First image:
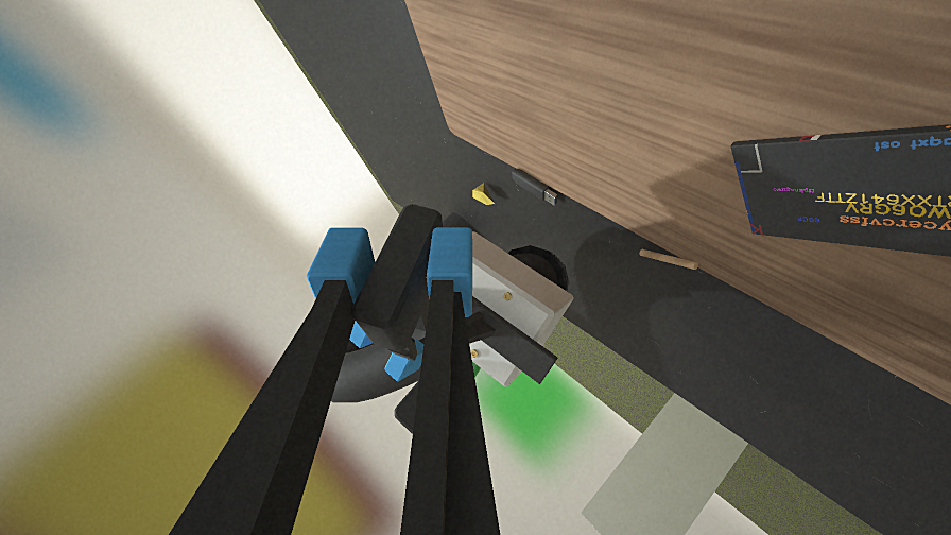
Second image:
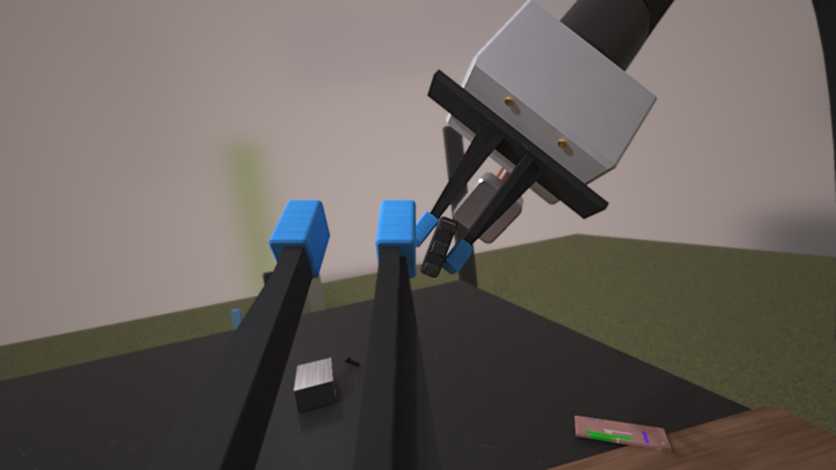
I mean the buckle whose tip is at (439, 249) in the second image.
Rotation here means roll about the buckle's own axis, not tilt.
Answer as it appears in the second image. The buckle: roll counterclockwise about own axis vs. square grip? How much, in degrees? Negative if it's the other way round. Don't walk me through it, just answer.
18
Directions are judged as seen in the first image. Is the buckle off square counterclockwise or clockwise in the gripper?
clockwise
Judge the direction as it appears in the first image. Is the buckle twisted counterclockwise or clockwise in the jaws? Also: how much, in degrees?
18° clockwise
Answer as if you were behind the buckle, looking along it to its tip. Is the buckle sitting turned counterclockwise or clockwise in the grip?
clockwise
